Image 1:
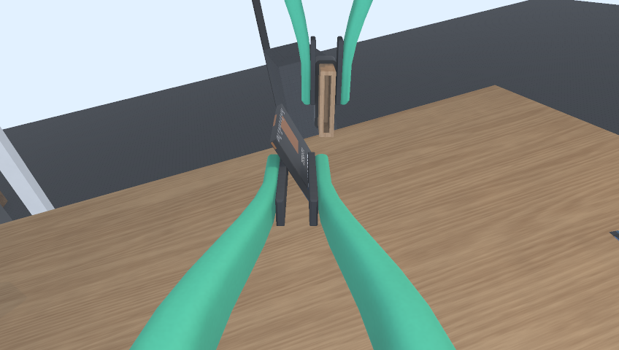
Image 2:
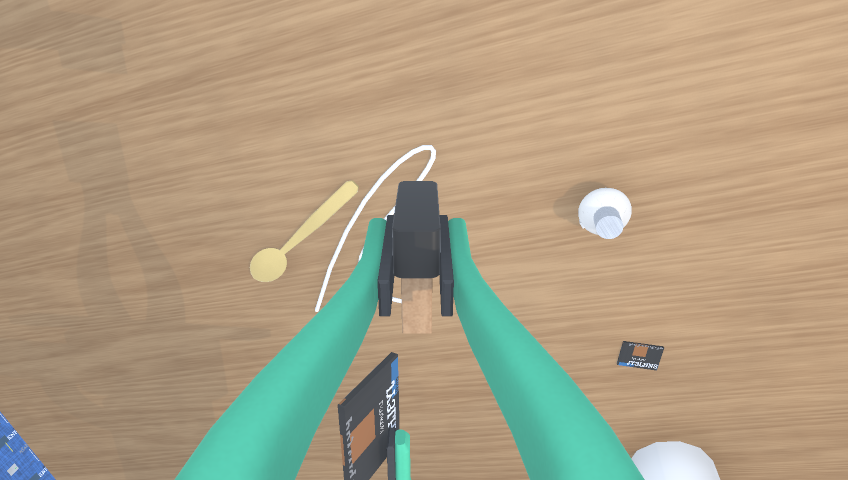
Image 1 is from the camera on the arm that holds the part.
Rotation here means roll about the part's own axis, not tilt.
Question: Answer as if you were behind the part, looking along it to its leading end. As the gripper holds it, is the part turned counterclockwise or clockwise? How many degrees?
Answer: Counterclockwise, 29.3°
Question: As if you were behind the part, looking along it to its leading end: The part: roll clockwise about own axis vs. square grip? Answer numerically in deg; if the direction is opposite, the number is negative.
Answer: -29.3
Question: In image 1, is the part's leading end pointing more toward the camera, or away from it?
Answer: Away
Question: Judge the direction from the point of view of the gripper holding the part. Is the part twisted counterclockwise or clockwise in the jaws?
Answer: Counterclockwise
